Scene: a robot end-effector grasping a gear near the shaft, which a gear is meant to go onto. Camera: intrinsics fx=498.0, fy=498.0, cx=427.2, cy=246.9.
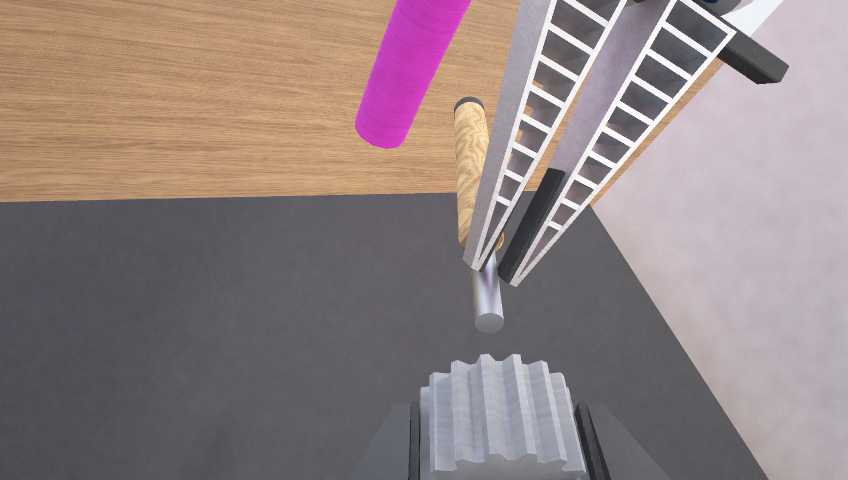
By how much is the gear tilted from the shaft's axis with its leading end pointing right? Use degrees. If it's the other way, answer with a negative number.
-1
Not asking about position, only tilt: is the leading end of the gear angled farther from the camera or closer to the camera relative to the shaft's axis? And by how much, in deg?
5 degrees closer
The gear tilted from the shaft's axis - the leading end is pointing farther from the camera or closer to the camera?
closer
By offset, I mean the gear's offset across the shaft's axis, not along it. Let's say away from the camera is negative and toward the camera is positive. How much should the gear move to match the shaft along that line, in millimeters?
+2.8 mm
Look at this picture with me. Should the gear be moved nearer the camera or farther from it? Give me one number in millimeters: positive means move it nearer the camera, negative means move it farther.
+2.8 mm
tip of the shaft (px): (489, 323)
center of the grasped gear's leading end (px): (493, 397)
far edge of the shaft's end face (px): (490, 333)
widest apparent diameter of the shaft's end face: 29 px
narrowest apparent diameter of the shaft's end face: 20 px
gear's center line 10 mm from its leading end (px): (497, 436)
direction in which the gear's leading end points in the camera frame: [0.00, -0.67, 0.74]
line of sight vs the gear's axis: 59 degrees
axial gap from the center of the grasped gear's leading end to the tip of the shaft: 22.0 mm
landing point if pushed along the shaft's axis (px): (487, 330)
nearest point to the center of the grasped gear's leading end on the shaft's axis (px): (495, 390)
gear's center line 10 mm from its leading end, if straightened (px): (496, 434)
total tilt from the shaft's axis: 5 degrees
